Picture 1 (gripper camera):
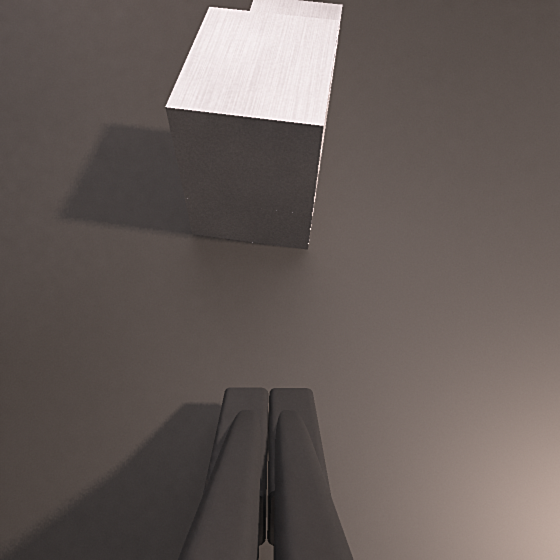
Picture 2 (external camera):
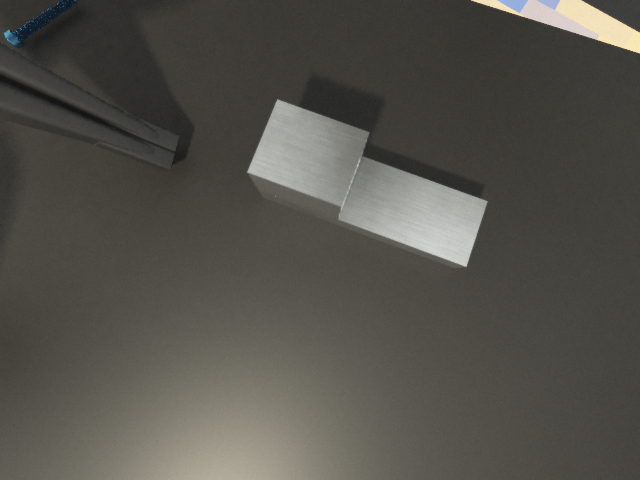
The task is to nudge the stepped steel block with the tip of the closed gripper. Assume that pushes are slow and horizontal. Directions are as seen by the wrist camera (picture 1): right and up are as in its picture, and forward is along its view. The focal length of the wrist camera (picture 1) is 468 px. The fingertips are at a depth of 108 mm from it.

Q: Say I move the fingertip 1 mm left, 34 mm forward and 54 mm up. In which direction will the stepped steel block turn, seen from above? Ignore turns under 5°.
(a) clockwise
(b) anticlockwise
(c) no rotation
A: c

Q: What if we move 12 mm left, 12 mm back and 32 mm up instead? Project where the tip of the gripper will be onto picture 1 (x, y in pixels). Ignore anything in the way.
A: (210, 265)
